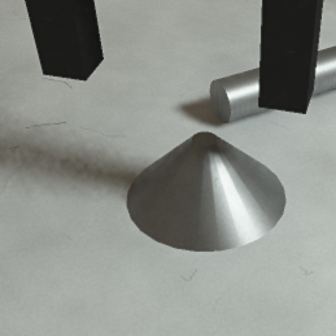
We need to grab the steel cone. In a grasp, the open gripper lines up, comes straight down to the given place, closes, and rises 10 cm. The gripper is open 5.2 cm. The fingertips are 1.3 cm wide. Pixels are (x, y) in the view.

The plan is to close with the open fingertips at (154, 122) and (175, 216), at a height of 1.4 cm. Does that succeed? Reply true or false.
false
